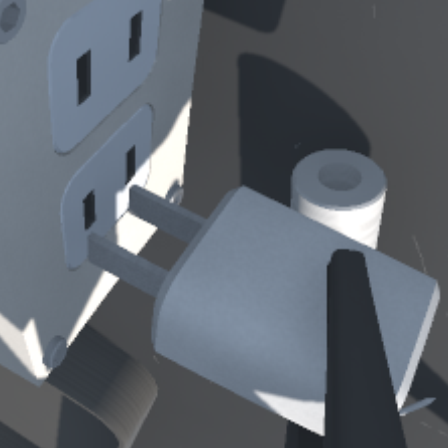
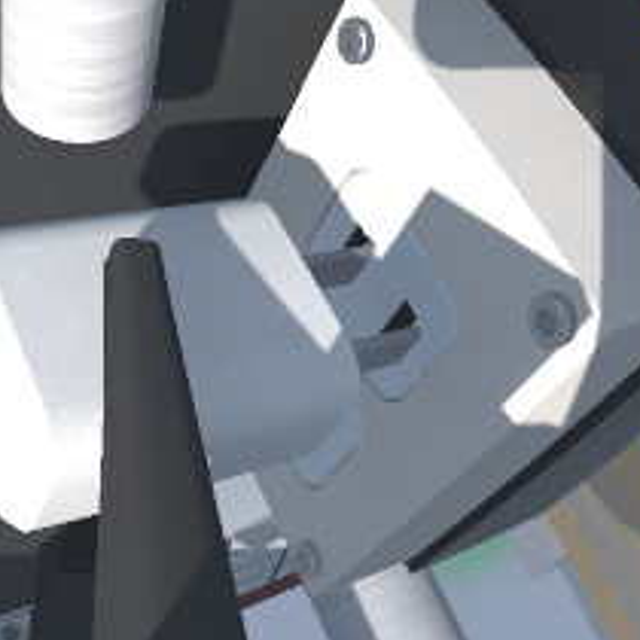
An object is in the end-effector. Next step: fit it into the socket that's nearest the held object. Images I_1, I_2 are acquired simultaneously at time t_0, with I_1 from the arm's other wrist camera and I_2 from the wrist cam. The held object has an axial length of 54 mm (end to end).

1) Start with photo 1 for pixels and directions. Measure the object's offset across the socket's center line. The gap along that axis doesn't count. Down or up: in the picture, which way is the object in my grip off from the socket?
down
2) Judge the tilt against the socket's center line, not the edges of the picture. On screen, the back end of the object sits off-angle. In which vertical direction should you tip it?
Up
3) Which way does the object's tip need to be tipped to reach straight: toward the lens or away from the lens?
Away from the lens, by 2°.
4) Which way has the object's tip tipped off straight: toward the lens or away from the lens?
Toward the lens, by 2°.
